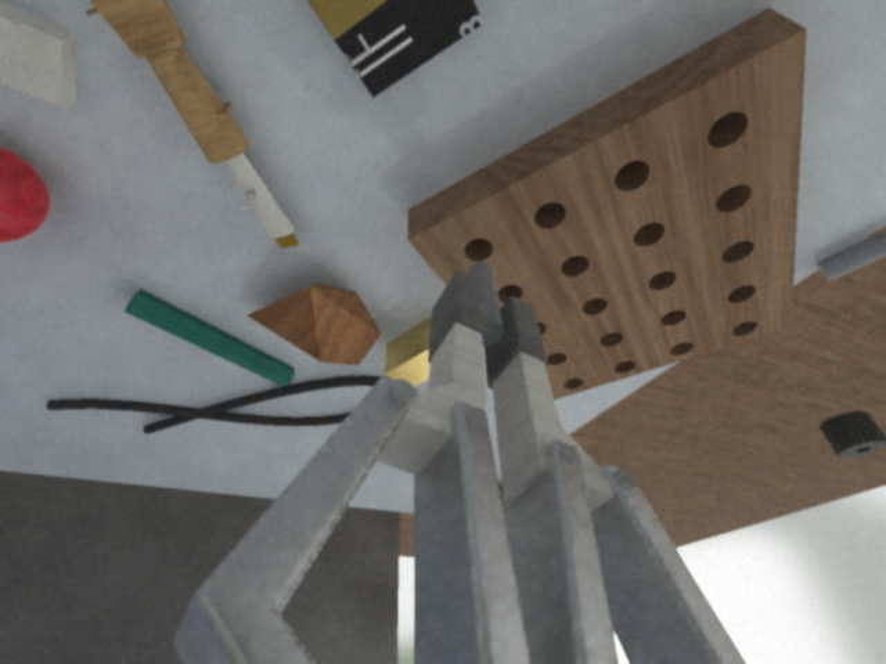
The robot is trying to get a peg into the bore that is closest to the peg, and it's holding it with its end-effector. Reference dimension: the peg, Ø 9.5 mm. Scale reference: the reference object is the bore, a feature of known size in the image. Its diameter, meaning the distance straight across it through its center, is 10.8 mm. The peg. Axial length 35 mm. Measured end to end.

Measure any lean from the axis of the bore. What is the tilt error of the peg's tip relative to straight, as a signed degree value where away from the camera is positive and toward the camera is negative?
+15°
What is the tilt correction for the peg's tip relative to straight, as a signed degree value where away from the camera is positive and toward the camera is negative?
-15°
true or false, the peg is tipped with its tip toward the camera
false
